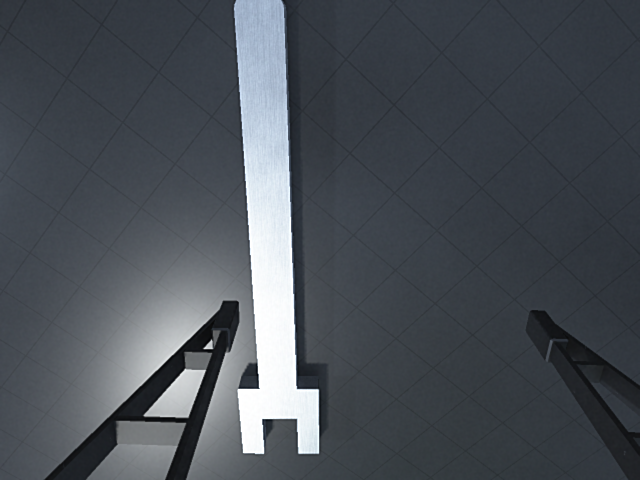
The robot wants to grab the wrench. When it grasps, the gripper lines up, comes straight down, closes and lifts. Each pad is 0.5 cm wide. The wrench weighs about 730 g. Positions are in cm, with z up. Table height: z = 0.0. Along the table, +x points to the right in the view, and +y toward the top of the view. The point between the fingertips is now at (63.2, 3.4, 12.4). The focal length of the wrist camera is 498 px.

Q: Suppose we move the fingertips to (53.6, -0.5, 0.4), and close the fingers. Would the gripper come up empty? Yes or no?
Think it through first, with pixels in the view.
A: Open fingertips: (112, 262) and (272, 267)
Their height above the table: 0.4 cm
Way in: a finger hits the wrench at (278, 280).
Answer: Yes
